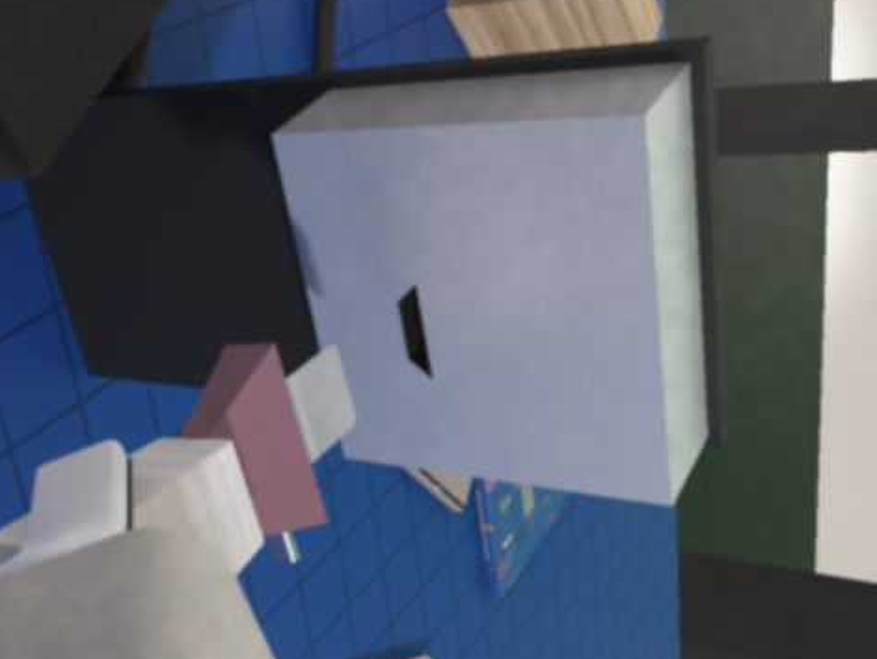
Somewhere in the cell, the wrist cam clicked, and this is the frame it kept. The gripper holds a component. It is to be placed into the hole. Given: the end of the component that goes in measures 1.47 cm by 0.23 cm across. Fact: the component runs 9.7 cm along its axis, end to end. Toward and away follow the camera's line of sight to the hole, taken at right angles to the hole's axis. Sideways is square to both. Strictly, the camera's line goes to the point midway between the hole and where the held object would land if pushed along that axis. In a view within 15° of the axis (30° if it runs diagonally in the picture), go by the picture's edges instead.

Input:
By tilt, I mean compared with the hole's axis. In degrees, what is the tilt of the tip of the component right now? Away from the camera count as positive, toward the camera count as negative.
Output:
+2°

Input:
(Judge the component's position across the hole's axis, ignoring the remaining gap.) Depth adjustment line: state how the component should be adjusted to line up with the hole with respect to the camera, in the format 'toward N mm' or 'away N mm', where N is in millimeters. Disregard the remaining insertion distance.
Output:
toward 3.7 mm

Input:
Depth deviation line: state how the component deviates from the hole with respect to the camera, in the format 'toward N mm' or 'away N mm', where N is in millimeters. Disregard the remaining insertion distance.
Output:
away 3.7 mm

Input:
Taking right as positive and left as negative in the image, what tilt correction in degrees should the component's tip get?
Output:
-5°

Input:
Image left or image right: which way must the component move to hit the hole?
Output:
Image right

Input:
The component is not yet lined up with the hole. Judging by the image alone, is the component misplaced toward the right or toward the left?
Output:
Toward the left

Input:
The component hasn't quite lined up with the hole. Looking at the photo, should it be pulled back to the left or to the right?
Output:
It should be pulled back to the right.

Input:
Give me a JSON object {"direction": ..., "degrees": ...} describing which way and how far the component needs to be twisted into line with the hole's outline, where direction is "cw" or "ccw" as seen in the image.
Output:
{"direction": "cw", "degrees": 8}

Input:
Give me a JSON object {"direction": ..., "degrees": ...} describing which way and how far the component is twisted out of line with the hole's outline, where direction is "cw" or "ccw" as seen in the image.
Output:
{"direction": "ccw", "degrees": 8}

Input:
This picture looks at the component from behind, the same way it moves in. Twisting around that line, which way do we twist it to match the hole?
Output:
Clockwise.
